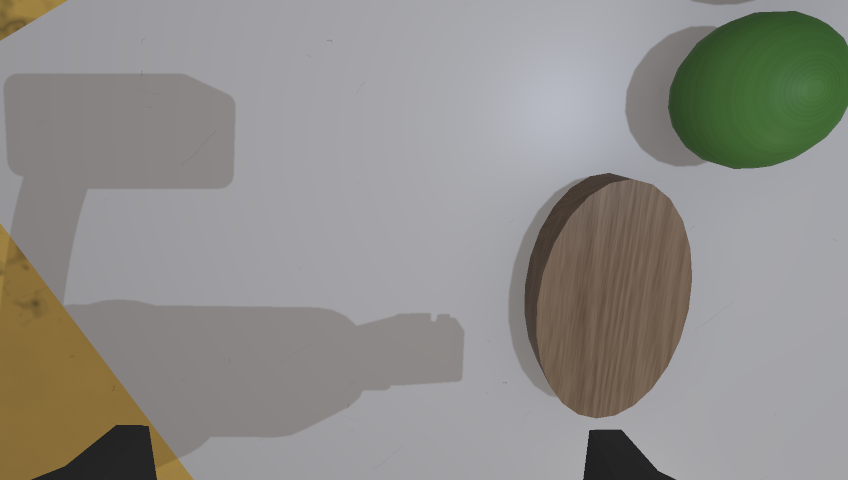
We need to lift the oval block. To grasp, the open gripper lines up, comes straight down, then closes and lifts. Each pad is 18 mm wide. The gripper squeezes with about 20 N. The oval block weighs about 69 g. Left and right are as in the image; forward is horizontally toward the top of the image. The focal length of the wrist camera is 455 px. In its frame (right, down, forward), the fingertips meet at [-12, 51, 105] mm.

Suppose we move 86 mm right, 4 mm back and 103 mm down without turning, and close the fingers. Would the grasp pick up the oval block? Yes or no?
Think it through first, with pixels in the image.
Open fingertips: [475, 300] and [692, 303]
Their height above the table: 4 mm
Way in: clear.
The fingers overlap it by 18 mm from their tips.
Width at the pads: 62 mm
Once gripped, the pads press on it head-on.
Weight: about 69 g
Center of mass: [602, 297], 6 mm horizontally from the middle of where it's gripped
The pads can hold that.
Answer: Yes
